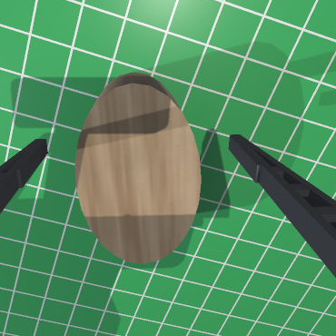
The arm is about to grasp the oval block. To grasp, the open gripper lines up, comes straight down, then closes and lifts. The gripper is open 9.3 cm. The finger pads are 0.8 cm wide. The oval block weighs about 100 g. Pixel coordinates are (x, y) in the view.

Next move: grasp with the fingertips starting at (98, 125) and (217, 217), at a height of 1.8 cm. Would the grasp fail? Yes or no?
Yes
